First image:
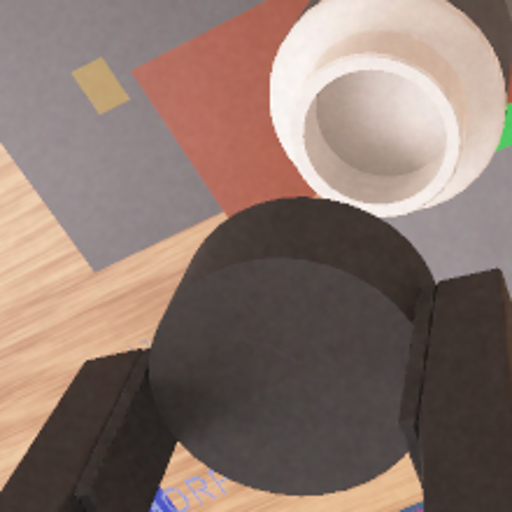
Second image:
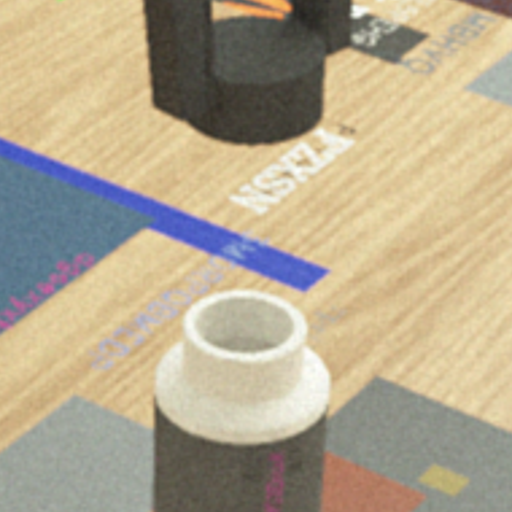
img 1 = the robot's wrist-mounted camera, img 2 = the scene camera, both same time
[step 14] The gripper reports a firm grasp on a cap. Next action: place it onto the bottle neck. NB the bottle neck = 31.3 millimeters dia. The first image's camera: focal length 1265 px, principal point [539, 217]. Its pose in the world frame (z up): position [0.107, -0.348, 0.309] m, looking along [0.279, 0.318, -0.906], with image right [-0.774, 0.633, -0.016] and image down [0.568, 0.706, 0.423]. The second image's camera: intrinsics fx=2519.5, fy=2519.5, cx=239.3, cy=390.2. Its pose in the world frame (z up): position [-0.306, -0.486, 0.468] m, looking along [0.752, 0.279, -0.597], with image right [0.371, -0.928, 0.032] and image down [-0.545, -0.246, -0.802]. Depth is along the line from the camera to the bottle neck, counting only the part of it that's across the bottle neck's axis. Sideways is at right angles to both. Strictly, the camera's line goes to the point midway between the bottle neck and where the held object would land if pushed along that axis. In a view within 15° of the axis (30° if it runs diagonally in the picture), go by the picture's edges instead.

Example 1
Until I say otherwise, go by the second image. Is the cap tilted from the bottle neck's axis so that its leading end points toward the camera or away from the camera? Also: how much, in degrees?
Toward, 1°
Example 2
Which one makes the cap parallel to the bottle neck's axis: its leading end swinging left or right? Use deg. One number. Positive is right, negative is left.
-2
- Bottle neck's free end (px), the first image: [375, 138]
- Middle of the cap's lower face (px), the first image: [313, 312]
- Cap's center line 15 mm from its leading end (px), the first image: [293, 375]
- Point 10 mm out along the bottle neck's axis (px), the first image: [367, 160]
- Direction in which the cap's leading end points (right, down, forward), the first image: [0.00, -0.45, 0.90]
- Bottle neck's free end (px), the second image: [244, 324]
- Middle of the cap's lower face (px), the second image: [252, 110]
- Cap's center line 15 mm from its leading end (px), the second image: [253, 54]
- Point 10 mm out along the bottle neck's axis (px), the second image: [245, 292]
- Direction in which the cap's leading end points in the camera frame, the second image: [-0.01, 0.81, 0.59]
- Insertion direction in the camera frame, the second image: [-0.03, 0.80, 0.60]
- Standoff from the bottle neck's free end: 62.6 mm
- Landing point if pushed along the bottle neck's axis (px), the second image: [243, 324]
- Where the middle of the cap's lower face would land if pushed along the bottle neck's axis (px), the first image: [375, 138]
